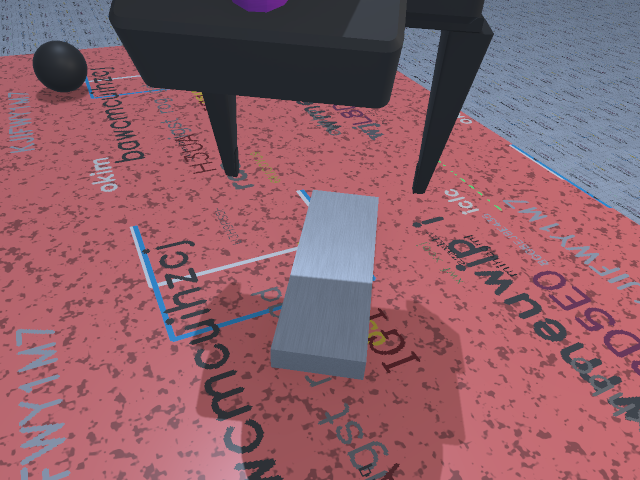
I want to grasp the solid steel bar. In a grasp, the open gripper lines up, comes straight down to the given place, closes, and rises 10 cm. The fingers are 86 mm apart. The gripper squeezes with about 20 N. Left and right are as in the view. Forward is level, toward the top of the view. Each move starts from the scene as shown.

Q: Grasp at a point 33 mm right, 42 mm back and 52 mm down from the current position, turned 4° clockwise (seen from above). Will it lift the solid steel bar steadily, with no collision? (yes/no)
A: no

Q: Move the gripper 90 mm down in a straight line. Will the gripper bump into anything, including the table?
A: Yes.

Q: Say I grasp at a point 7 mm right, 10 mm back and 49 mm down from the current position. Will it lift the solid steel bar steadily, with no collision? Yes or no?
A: Yes

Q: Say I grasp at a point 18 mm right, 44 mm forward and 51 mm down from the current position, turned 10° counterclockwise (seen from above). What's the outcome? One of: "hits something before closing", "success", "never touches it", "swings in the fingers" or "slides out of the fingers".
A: swings in the fingers

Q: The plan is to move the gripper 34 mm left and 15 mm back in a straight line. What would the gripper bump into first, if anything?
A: Nothing

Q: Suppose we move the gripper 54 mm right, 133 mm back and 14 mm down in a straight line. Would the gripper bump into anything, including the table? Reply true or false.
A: false

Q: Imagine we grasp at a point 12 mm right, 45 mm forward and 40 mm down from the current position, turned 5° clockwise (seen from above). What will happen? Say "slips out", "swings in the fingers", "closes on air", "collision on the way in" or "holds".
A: closes on air

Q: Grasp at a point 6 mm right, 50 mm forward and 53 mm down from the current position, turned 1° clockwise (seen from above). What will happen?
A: It swings in the fingers, since they grip too far from its center of mass.

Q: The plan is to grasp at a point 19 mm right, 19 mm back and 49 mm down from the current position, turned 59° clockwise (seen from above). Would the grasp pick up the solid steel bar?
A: No

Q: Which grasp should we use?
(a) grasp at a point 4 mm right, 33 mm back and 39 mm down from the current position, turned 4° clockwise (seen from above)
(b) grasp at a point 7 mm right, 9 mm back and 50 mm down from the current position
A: (b)

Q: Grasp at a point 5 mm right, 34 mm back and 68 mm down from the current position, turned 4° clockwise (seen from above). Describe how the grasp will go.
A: A finger hits the table on the way in.
